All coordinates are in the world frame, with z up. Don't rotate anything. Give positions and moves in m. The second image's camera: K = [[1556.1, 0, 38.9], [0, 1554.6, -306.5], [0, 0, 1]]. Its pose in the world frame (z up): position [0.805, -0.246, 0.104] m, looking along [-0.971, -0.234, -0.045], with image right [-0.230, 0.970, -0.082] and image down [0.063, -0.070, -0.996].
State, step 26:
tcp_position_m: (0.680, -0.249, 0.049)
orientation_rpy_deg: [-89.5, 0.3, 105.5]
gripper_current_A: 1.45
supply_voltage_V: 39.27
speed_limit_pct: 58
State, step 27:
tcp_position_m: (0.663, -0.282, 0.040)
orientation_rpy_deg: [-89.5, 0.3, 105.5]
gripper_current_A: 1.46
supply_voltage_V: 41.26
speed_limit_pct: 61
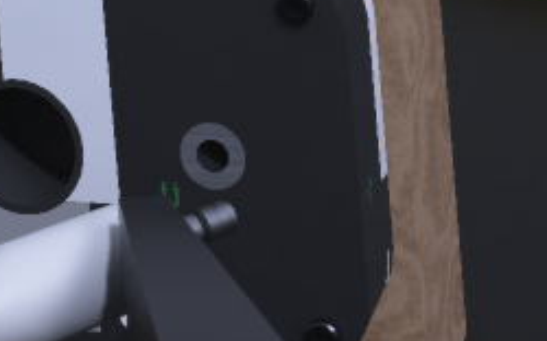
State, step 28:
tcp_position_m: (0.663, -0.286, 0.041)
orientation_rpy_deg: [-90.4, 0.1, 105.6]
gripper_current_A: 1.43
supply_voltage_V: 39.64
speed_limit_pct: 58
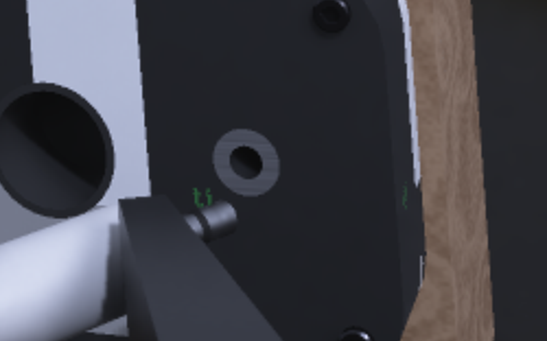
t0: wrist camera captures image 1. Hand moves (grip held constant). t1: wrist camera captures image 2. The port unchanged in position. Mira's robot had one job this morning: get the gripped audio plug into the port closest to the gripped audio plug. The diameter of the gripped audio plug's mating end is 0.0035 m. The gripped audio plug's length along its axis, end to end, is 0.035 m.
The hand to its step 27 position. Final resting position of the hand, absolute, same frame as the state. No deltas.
(0.663, -0.282, 0.040)

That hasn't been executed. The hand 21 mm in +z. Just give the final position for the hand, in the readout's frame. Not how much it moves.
(0.663, -0.286, 0.062)

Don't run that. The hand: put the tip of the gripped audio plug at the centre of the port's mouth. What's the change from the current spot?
(-0.017, 0.000, 0.000)
